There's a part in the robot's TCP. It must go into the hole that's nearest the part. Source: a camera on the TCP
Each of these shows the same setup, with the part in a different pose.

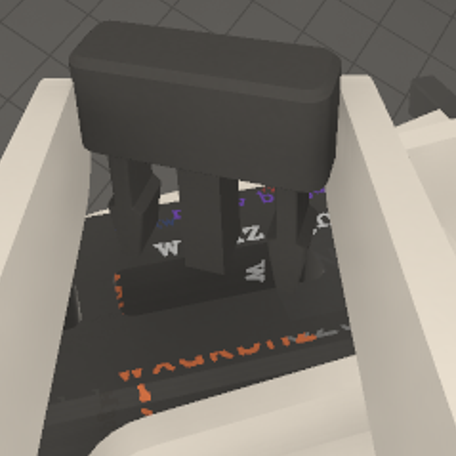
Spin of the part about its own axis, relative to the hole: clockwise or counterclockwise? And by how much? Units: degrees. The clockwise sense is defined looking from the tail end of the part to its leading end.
Clockwise, 34°

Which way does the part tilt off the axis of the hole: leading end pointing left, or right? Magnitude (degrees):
Right, 2°

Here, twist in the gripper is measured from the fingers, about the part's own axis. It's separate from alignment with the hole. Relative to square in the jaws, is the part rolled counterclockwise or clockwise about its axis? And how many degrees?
Clockwise, 18°
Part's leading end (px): x=213, y=252
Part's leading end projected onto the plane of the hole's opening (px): x=213, y=275
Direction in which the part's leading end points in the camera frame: [0.07, 0.84, 0.54]
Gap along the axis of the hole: 4.2 mm

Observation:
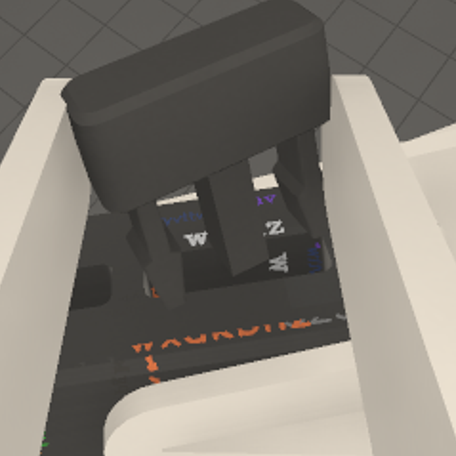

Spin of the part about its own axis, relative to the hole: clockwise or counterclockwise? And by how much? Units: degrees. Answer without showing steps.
Counterclockwise, 19°

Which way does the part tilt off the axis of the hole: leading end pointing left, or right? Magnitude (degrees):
Right, 4°

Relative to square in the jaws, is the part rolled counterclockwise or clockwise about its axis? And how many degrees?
Counterclockwise, 25°
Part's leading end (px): x=239, y=252
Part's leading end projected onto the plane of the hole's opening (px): x=248, y=316
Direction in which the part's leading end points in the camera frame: [0.21, 0.84, 0.50]
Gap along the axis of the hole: 12.0 mm
